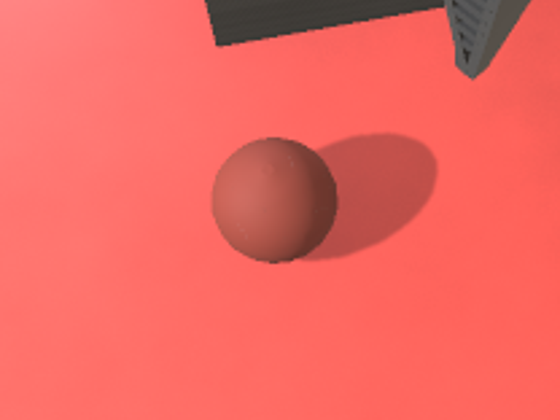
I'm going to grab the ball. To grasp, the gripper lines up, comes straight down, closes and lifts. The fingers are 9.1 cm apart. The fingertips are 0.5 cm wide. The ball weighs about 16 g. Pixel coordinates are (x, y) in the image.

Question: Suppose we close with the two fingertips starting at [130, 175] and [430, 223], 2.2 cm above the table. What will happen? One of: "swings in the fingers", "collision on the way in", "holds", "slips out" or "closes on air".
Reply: holds
